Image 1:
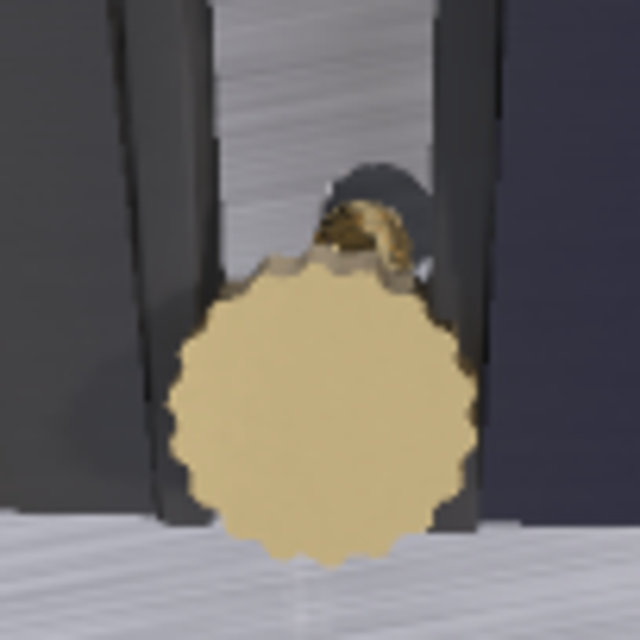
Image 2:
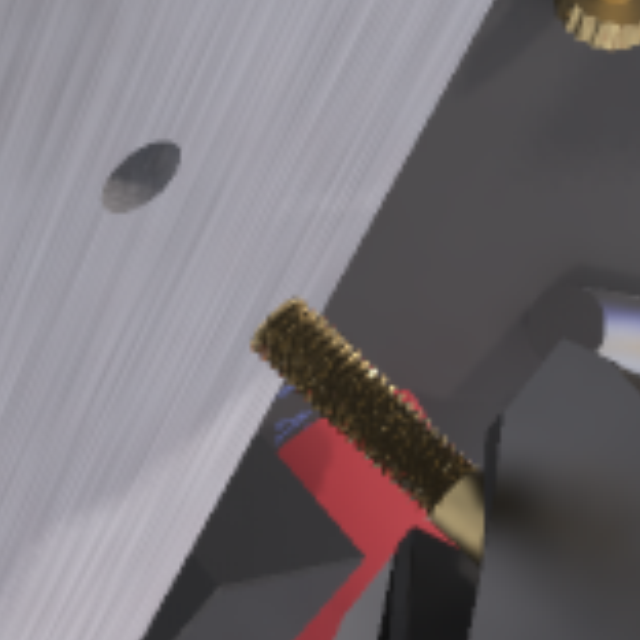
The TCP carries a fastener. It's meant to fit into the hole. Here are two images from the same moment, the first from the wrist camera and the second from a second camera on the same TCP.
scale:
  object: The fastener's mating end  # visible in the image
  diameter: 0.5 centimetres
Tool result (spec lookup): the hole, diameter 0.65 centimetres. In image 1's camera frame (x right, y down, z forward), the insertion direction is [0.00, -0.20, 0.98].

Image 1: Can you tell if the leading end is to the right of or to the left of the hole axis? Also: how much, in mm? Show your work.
Leading end at [361, 250], hole at [376, 224]
Gap along the axis ≈ 13.8 mm
Pushed straight in, it lands at [369, 245]
Its miss has a component of 7.1 px left
Scale that way ≈ 18.56 px/mm
Offset = 7.1 / 18.56 = 0.4 mm
Answer: left, 0.4 mm

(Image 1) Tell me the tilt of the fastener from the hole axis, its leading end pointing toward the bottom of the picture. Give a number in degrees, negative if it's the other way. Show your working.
Leading end at [361, 250]
30 mm back along its center line: [325, 407]
If it were straight, that would be at [338, 264]
The difference has a component of 143.2 px toward the bottom of the picture
At about 25.97 px/mm, that's 143.2 / 25.97 = 5.5 mm
Its tail end leans asin(5.5 / 30) = 11° that way, so its leading end points toward the top of the picture
Answer: -11

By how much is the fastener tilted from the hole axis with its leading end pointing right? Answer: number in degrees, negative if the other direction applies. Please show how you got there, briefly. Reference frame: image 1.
Leading end at [361, 250]
30 mm back along its center line: [325, 407]
If it were straight, that would be at [338, 264]
The difference has a component of 15.3 px left
At about 25.69 px/mm, that's 15.3 / 25.69 = 0.6 mm
Its tail end leans asin(0.6 / 30) = 1° that way, so its leading end points right
Answer: 1

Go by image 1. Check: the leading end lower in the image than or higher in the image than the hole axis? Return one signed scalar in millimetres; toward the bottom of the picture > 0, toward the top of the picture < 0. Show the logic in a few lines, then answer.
Leading end at [361, 250], hole at [376, 224]
Gap along the axis ≈ 13.8 mm
Pushed straight in, it lands at [369, 245]
Its miss has a component of 21.0 px toward the bottom of the picture
Scale that way ≈ 18.9 px/mm
Offset = 21.0 / 18.9 = 1.1 mm
Answer: 1.1
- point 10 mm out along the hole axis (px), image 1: [371, 226]
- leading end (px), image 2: [274, 322]
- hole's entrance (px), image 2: [141, 177]
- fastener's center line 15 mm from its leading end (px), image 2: [437, 477]
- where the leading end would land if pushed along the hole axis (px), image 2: [150, 180]
